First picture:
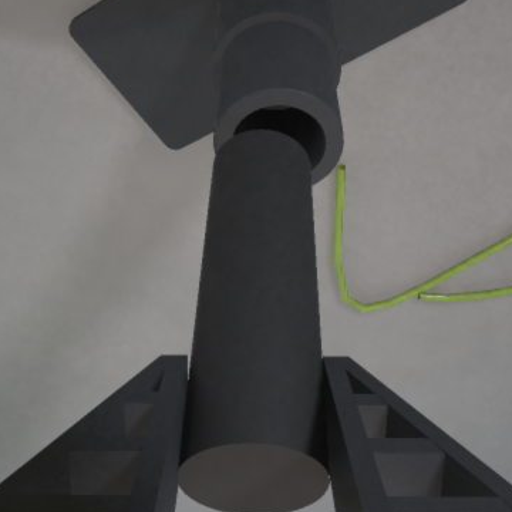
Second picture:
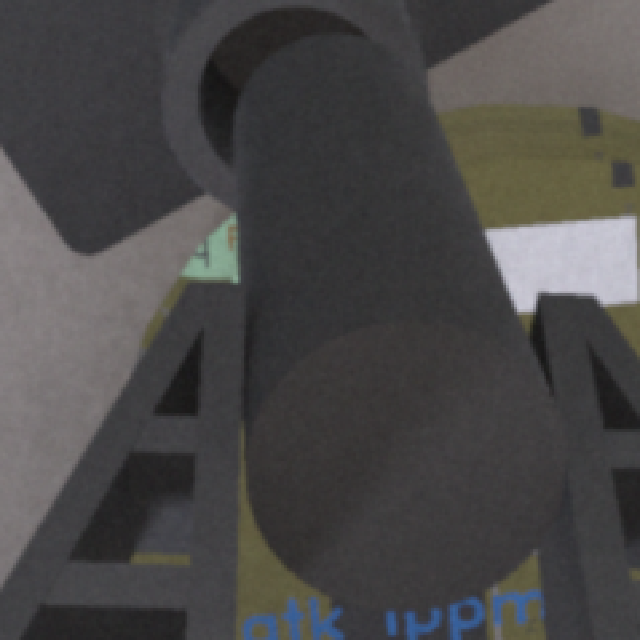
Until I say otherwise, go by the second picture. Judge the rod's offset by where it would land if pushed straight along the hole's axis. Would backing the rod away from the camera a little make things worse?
Yes
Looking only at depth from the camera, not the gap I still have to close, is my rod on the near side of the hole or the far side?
It's on the far side.
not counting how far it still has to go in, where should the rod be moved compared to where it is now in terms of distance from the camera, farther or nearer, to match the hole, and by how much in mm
nearer, 0.7 mm
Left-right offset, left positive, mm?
-3.3 mm
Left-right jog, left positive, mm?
3.3 mm
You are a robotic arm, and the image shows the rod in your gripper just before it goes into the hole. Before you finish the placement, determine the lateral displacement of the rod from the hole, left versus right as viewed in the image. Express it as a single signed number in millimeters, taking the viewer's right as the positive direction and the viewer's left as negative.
+3.3 mm
